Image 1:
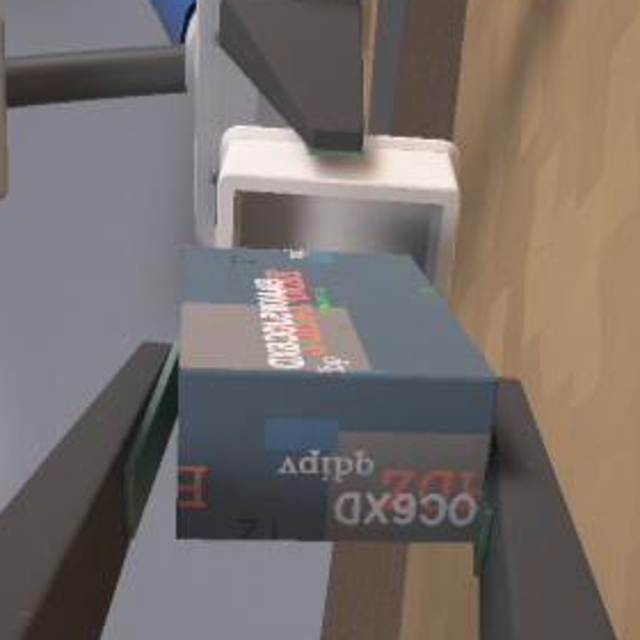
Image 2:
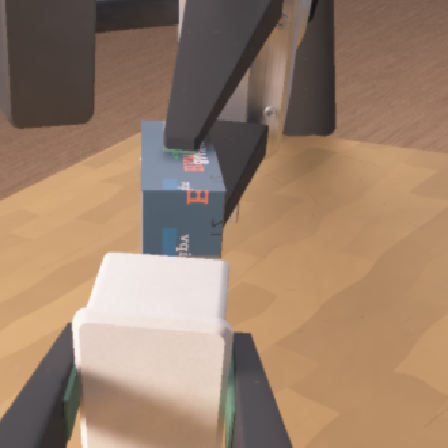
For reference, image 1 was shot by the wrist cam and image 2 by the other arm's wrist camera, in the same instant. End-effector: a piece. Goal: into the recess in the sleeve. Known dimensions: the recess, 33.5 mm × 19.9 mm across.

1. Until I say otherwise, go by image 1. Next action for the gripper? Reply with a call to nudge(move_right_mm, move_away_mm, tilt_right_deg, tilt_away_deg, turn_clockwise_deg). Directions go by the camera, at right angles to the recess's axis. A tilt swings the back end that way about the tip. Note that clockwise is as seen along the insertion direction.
nudge(5.5, -1.1, -6, 8, 0)
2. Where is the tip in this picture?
(294, 313)
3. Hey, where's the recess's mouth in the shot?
(334, 256)
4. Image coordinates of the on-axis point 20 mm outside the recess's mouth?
(332, 304)
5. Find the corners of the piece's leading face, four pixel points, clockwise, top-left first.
(185, 245), (408, 254), (398, 376), (183, 370)
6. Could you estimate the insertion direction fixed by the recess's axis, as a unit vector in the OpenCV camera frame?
[0.02, -0.49, 0.87]
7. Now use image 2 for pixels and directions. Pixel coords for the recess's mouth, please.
(165, 332)
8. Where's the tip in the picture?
(181, 257)
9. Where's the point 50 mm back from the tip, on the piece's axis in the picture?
(172, 182)
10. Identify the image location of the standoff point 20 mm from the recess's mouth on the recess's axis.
(174, 281)
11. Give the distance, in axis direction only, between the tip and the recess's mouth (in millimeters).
22 mm
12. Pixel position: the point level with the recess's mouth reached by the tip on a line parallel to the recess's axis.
(170, 312)
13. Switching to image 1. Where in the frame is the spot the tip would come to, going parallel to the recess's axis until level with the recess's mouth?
(300, 260)
